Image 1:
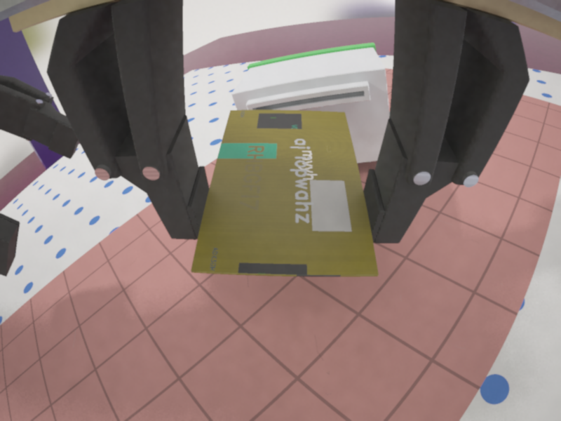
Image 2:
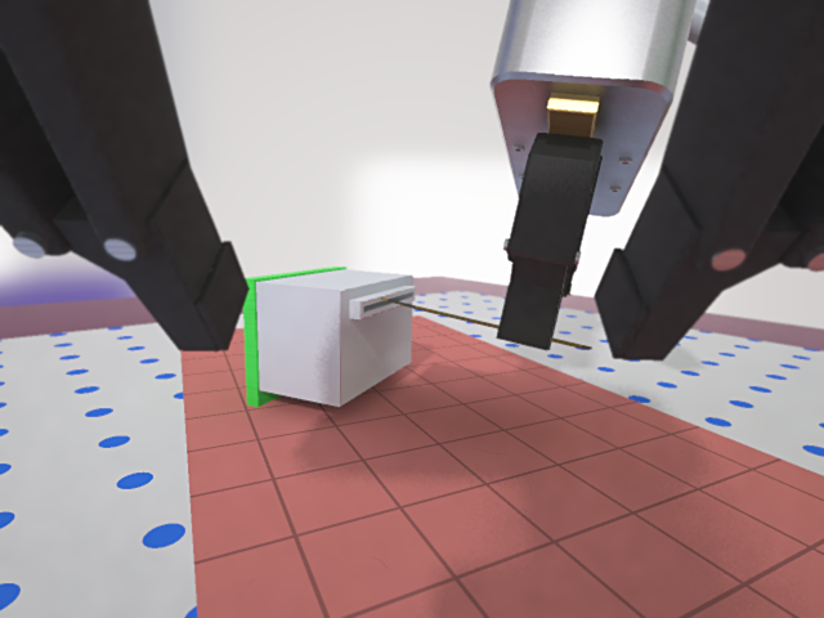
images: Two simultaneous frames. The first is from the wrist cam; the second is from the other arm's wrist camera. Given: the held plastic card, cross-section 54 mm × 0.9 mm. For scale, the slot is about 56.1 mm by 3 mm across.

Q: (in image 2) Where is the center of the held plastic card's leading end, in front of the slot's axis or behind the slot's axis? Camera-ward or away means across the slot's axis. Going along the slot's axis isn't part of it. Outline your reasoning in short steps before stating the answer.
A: Image 2: tip at (400, 304), slot at (391, 301)
Image 1: tip at (287, 110), slot at (307, 101)
Let g be the gap along the axis, d the offset away from image 2's camera, and s the offset downward in image 2
s ≈ 1.0 mm
In image 2 it looks 4.5 mm out along the axis: 0.9 g + 0.44 d = 4.5
In image 1 it looks -8.4 mm across the axis (right is positive): 0.99 d + 0.15 s = -8.4
Solving: g = 9.2 mm, d = -8.6 mm
Answer: In front
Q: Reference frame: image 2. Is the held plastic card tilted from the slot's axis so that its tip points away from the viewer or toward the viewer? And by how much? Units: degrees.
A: Toward, 5 degrees
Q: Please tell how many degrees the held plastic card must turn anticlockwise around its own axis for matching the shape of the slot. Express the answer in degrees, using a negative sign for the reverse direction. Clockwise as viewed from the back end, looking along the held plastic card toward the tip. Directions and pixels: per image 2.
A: +14
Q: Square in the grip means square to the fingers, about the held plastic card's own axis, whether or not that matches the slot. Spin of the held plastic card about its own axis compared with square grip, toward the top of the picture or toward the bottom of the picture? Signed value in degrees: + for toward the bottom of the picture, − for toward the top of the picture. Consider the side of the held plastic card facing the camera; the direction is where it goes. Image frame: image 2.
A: 0
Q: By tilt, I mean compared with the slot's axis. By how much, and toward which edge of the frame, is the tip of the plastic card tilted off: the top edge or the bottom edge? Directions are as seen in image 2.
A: 7° toward the top edge
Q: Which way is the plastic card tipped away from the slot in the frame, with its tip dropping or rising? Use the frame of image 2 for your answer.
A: rising
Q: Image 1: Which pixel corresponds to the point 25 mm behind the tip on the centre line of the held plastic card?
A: (287, 142)
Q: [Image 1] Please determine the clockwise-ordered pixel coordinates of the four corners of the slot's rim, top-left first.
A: (252, 108), (363, 90), (364, 96), (253, 113)
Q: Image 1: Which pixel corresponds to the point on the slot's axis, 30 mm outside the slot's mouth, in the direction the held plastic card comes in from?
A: (303, 129)
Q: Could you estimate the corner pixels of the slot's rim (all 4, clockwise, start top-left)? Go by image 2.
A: (363, 306), (413, 291), (413, 296), (363, 312)
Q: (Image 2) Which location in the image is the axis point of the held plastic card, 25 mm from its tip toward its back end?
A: (450, 315)
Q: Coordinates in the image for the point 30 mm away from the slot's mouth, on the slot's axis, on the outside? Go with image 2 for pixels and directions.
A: (447, 306)
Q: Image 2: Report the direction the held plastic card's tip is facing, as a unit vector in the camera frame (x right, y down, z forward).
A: [-0.93, -0.22, 0.30]
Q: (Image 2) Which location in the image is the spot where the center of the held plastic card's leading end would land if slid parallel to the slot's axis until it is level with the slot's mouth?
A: (383, 302)
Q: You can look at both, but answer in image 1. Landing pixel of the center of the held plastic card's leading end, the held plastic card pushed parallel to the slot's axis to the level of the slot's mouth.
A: (289, 103)
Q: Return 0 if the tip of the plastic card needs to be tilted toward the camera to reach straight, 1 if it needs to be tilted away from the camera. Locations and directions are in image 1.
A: 1
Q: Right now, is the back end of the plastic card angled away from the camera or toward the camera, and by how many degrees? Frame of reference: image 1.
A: Away from the camera, 6 degrees
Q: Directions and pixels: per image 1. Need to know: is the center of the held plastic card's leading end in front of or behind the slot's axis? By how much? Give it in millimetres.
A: Behind, 2.9 mm
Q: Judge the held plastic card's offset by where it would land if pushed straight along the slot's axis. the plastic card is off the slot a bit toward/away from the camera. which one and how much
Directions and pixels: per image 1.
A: away, 2.9 mm
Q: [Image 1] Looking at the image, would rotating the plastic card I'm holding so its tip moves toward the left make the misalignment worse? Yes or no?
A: Yes
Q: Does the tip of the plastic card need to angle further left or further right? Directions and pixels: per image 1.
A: Further right
